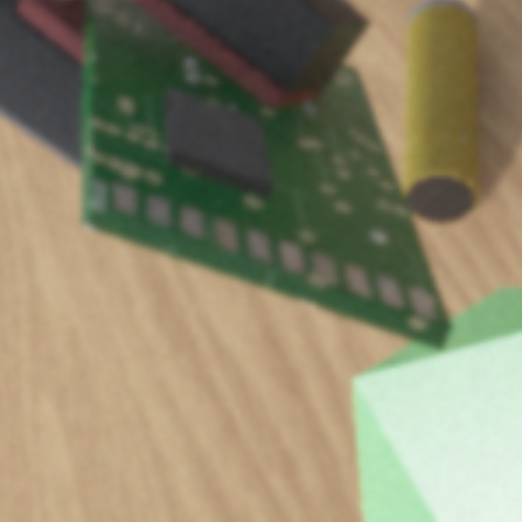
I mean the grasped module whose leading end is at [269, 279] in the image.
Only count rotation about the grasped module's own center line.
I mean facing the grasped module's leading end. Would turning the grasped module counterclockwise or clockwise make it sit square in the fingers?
Clockwise
